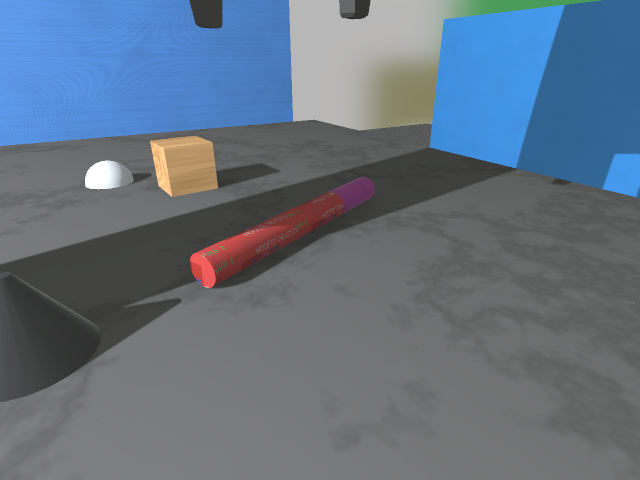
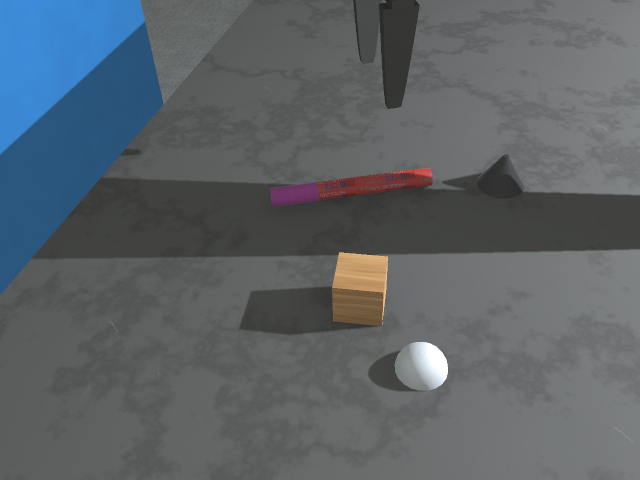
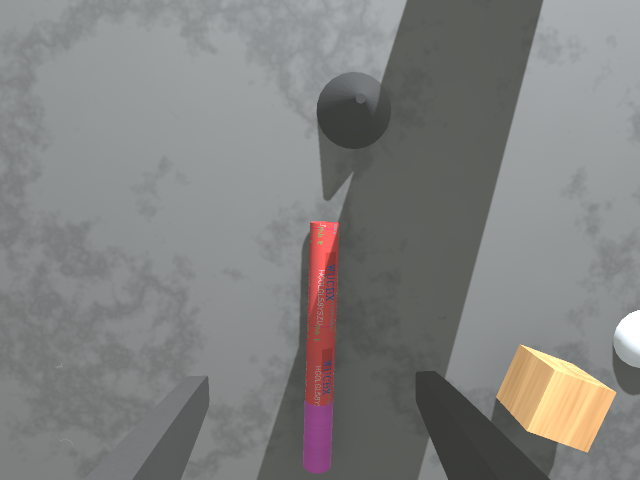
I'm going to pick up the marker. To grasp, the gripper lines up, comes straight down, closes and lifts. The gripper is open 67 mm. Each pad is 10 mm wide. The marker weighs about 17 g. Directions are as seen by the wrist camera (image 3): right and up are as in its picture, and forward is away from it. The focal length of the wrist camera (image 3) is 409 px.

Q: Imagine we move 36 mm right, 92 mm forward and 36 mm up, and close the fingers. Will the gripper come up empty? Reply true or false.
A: true
